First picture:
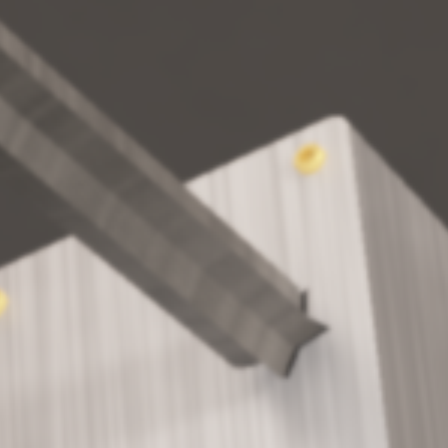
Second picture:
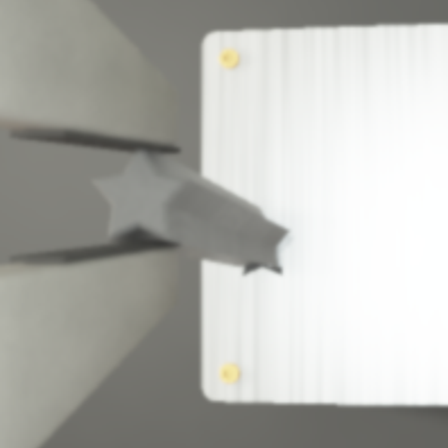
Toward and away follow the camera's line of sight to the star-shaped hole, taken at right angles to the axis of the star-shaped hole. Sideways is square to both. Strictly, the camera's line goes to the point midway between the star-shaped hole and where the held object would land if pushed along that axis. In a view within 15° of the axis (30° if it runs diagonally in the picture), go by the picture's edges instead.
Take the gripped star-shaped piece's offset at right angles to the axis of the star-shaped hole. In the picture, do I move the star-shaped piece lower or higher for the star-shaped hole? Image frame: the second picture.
Move it lower in the picture.
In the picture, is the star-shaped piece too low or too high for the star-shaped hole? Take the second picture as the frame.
It's too high in the picture.
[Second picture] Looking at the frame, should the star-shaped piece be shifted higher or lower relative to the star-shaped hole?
Lower
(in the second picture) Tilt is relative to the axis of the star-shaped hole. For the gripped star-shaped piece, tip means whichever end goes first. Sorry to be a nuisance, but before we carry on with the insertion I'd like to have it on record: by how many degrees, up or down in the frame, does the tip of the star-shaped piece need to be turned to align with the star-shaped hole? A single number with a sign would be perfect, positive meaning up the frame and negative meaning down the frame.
+3°
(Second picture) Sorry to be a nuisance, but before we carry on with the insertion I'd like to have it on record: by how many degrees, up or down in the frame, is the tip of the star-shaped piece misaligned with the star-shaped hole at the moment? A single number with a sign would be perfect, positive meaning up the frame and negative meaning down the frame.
-3°
